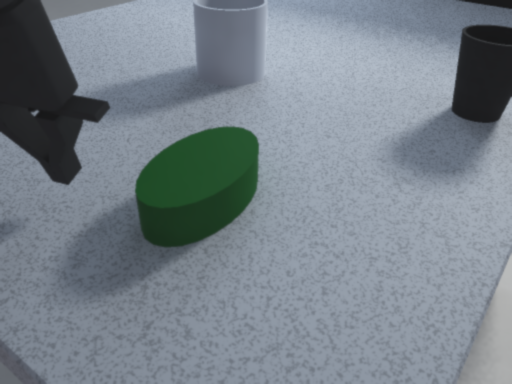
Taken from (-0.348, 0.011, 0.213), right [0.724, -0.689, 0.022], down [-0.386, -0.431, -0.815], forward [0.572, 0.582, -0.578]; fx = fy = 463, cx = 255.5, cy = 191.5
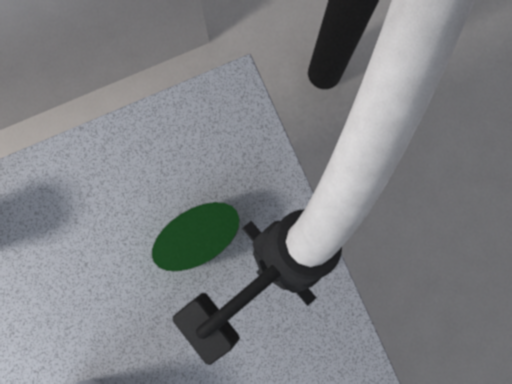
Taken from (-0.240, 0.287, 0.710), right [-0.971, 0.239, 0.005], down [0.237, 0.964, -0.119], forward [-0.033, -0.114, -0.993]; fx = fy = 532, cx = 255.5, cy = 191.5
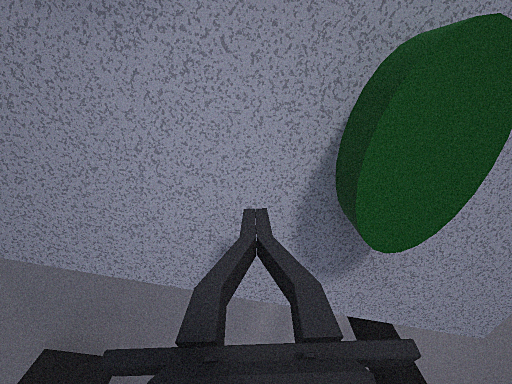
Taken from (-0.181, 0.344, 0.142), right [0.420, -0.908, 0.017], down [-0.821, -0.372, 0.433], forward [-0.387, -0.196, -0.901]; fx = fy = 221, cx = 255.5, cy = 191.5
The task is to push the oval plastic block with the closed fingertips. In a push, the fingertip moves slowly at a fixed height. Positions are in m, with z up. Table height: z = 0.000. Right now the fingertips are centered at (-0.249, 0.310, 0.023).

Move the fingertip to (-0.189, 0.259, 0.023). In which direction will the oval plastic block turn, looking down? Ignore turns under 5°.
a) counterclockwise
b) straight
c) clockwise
b

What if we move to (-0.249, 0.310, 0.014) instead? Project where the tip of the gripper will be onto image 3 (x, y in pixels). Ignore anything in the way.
(255, 211)

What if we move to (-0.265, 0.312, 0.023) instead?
(242, 236)

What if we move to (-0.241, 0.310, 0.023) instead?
(260, 208)
